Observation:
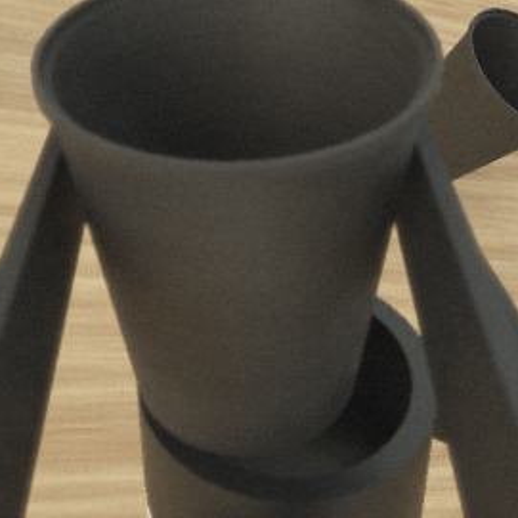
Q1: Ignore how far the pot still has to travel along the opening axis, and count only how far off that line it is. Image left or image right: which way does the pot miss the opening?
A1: Image left
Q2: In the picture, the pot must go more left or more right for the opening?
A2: More right
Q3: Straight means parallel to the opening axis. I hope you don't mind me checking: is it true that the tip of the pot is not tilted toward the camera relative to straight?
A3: Yes
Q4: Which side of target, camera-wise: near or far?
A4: Near.
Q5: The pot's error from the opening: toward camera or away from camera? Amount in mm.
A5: Toward camera, 0.8 mm.
